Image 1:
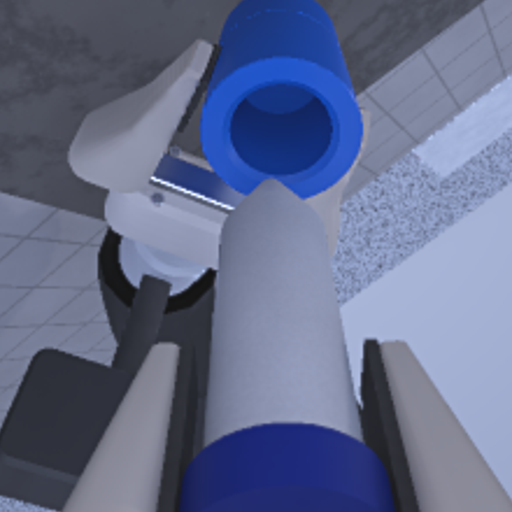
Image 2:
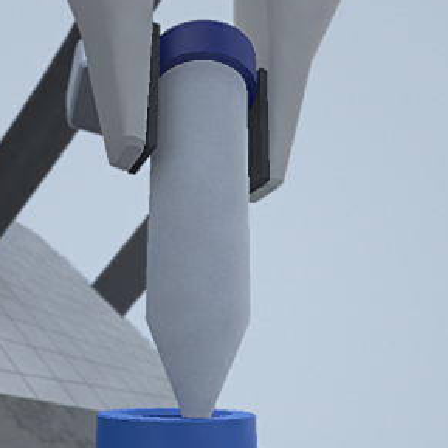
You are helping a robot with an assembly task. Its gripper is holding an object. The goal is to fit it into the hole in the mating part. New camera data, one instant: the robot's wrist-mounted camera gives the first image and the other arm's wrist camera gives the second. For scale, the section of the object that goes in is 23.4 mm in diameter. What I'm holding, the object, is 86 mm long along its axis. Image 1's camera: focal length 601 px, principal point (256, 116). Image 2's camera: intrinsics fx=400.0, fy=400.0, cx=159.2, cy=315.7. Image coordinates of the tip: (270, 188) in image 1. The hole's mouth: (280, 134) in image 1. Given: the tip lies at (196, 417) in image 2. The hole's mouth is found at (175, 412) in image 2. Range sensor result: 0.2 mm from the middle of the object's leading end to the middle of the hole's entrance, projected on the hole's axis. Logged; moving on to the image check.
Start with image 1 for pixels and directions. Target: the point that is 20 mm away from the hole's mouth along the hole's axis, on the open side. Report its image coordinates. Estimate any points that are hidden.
(282, 178)

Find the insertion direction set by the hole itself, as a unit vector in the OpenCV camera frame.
[0.02, -0.43, 0.90]

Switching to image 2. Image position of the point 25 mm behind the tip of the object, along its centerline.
(197, 303)

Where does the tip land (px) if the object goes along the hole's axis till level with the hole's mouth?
(196, 418)

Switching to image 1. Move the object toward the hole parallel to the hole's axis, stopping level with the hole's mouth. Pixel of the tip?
(270, 187)

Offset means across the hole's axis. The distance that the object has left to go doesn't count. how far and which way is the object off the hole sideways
2.7 mm left

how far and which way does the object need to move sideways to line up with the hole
2.7 mm right

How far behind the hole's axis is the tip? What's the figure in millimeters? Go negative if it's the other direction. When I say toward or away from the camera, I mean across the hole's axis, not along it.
15.1

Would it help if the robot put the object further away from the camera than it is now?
No

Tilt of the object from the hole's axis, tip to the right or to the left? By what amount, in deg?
1 degree left

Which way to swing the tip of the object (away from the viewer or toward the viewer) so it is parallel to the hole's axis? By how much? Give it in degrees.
1 degree toward
